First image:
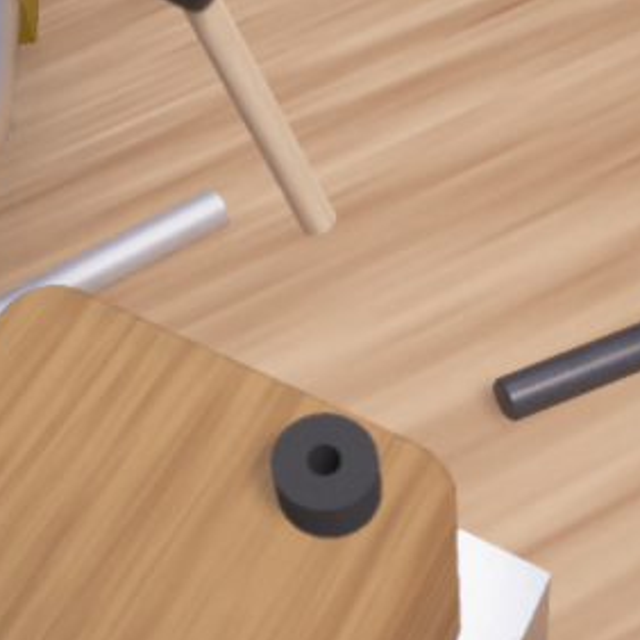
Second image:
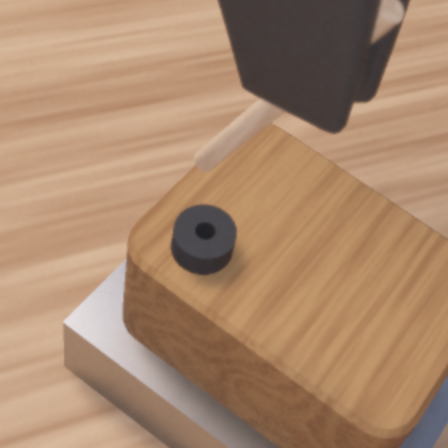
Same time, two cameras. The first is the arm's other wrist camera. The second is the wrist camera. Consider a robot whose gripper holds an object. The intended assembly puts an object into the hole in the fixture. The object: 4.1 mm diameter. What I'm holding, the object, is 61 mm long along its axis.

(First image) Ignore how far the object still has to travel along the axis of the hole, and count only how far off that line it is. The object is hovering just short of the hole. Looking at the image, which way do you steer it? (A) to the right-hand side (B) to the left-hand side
B
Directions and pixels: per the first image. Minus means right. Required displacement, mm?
3.6 mm
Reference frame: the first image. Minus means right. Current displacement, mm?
-3.6 mm
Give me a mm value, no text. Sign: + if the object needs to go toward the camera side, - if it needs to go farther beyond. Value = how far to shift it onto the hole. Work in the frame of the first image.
8.0
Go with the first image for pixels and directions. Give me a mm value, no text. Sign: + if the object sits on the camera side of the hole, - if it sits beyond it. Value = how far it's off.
-8.0
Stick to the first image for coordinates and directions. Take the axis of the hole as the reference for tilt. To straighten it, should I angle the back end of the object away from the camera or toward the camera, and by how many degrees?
Toward the camera, 16 degrees
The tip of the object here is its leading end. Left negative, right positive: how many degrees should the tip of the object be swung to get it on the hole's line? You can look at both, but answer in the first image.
-17°
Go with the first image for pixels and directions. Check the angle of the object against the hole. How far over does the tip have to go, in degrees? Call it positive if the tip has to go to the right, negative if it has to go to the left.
-17°
